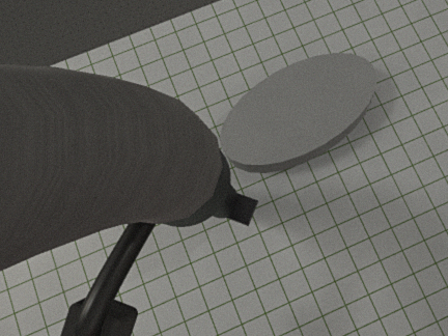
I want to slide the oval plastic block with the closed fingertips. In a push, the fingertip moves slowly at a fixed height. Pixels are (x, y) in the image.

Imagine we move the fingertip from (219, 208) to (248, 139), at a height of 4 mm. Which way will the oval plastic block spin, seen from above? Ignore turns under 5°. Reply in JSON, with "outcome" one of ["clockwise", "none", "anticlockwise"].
{"outcome": "clockwise"}
